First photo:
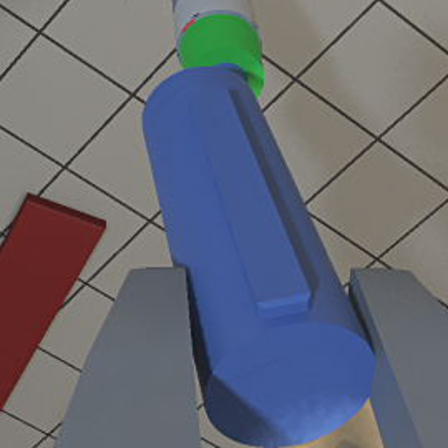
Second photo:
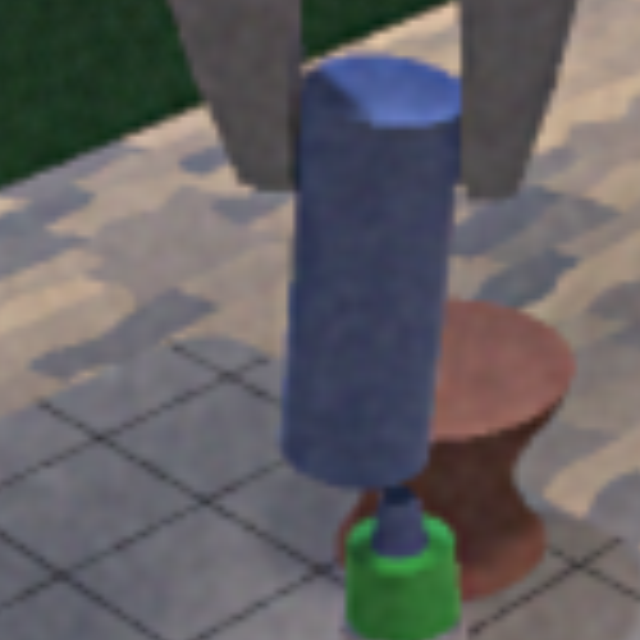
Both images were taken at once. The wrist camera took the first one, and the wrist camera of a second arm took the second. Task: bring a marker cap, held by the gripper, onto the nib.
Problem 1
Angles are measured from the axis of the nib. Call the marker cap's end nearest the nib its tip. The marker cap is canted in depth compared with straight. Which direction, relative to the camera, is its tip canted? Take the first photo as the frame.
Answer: Toward the camera
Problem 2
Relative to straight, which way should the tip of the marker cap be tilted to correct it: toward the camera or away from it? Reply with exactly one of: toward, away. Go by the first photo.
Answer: away
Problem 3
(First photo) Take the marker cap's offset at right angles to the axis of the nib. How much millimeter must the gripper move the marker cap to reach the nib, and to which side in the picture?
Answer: 5.4 mm to the right
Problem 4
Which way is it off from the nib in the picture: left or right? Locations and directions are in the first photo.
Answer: Left
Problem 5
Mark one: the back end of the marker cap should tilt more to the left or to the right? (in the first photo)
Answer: left
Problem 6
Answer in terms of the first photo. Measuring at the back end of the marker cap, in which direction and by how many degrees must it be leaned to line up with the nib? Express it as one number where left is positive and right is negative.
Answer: +7.2°
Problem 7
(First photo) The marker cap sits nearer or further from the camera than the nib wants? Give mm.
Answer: Nearer, 2.8 mm.
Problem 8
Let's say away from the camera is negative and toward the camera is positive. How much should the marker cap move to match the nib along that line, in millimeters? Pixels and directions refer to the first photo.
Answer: -2.8 mm
